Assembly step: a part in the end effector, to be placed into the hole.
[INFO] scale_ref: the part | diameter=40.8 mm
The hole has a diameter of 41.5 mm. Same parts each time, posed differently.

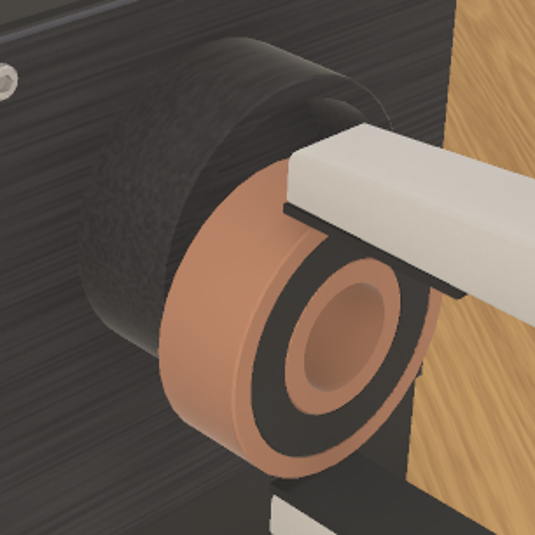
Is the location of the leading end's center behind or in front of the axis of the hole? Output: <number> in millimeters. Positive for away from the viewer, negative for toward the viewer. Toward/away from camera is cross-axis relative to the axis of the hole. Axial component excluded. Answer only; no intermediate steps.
-8
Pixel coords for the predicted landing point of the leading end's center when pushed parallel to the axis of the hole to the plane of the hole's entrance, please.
(228, 274)
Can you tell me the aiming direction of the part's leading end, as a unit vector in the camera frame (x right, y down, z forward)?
[-0.69, -0.35, 0.64]

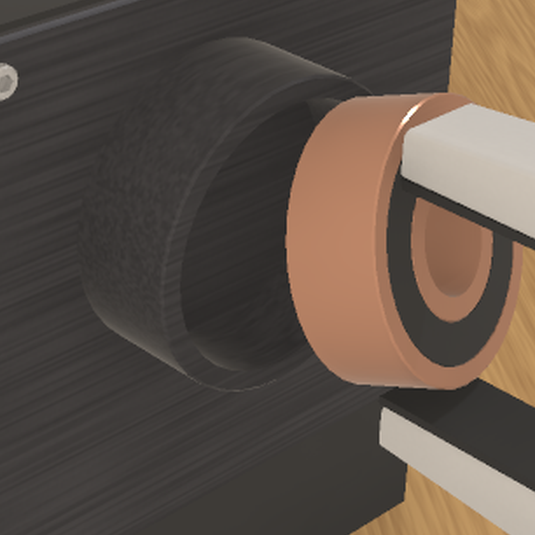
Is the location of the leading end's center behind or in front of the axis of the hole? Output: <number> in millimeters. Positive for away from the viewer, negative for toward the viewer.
+7
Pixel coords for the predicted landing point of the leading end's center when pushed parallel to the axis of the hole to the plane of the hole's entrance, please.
(328, 220)
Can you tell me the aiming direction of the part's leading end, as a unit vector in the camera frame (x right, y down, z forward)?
[-0.79, 0.02, 0.61]

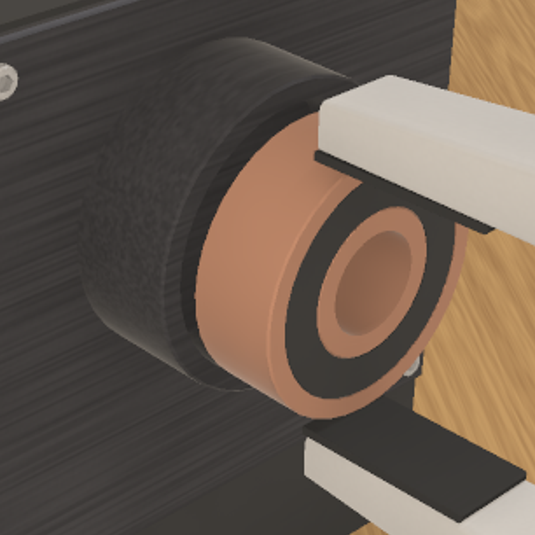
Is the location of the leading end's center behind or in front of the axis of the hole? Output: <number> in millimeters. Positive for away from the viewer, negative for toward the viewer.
0
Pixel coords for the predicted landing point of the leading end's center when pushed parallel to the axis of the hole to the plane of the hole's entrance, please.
(286, 238)
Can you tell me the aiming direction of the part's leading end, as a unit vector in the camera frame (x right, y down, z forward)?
[-0.69, -0.35, 0.64]

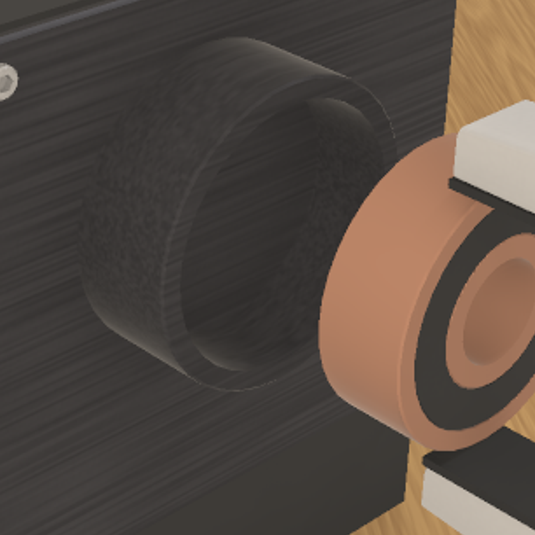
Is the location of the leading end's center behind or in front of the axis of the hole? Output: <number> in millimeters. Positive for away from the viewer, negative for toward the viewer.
+5
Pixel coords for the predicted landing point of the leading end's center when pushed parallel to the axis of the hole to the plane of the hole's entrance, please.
(318, 222)
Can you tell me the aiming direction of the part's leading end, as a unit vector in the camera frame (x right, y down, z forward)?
[-0.69, -0.35, 0.64]
